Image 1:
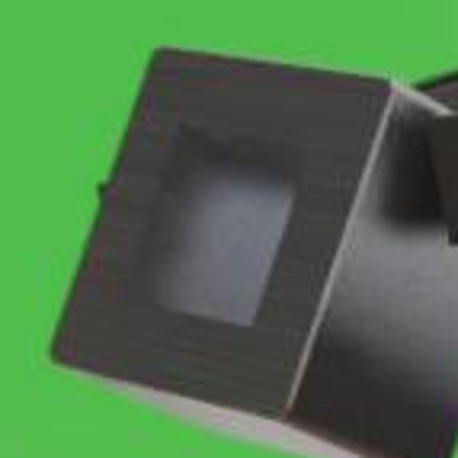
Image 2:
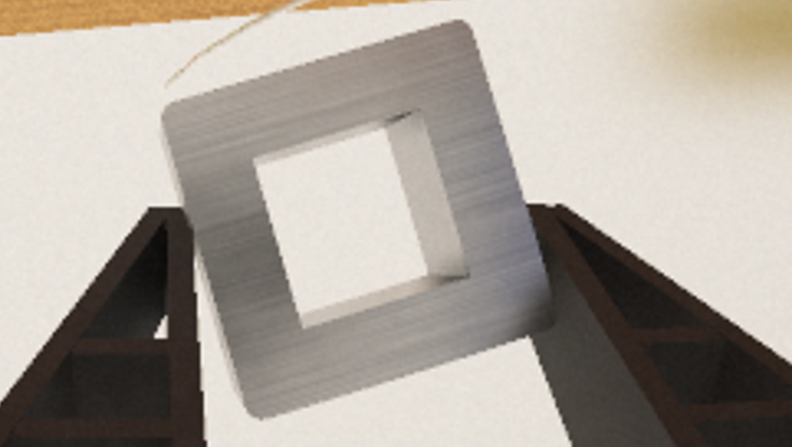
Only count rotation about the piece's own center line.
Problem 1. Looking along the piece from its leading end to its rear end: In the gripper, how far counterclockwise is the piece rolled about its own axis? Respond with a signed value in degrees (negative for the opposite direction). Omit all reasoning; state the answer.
-16
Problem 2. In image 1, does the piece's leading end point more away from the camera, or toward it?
toward
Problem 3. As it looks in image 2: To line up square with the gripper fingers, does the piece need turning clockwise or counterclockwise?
clockwise
